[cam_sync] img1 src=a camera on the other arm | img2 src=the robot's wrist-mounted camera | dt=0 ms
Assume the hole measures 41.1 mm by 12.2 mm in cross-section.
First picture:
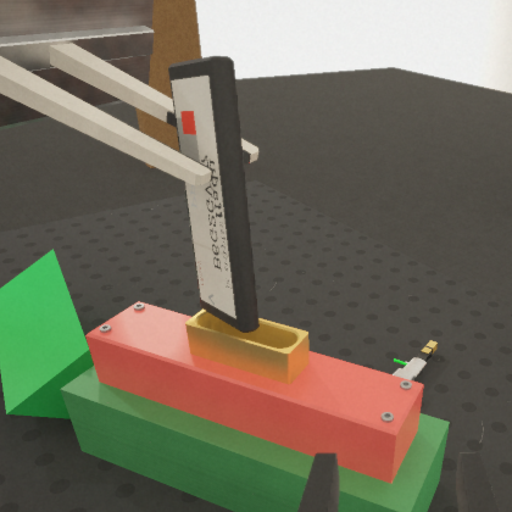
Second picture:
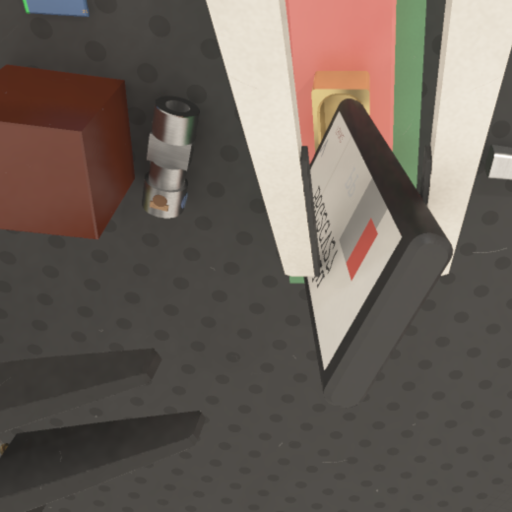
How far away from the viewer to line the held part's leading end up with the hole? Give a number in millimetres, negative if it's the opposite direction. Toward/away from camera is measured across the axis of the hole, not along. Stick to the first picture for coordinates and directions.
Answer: 0.9
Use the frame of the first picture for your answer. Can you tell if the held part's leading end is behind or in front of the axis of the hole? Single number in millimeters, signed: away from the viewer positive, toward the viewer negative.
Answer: -0.9
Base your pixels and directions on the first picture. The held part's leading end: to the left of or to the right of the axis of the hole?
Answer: Left
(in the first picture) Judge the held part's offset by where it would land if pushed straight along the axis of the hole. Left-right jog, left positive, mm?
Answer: -6.0 mm
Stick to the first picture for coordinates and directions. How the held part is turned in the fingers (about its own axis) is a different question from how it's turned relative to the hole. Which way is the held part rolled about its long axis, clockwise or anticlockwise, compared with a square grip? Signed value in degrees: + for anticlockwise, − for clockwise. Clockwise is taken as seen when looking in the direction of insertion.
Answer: -28
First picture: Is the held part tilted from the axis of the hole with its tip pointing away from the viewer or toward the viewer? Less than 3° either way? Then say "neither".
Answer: Toward
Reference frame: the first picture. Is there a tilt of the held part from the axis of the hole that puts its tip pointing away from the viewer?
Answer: No
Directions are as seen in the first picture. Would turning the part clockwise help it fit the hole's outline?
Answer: No.
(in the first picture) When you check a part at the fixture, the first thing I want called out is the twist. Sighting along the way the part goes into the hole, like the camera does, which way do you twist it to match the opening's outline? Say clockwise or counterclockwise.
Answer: counterclockwise
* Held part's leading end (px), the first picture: (229, 319)
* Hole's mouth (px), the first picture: (246, 327)
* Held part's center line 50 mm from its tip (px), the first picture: (212, 178)
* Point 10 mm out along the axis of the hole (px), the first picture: (244, 305)
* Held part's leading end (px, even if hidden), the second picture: (326, 158)
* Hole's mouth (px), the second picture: (342, 162)
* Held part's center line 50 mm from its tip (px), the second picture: (353, 236)
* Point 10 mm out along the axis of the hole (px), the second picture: (341, 179)
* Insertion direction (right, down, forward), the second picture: [-0.01, -0.61, 0.79]
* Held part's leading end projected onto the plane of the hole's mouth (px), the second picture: (327, 149)
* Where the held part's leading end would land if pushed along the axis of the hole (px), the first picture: (230, 330)
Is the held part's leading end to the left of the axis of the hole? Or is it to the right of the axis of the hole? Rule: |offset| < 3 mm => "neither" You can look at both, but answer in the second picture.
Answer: Left
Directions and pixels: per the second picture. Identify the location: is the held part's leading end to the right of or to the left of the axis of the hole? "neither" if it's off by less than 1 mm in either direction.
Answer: Left
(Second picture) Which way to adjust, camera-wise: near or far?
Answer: Far.
